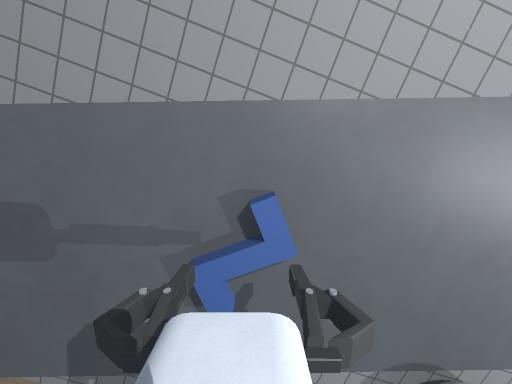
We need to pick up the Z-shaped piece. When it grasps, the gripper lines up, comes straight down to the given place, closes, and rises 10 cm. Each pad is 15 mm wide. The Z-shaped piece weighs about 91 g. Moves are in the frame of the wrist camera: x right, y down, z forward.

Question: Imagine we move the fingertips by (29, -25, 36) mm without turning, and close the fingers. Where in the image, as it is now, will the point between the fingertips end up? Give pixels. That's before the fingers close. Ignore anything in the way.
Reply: (273, 232)

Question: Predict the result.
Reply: It's held firmly, and lifts cleanly.
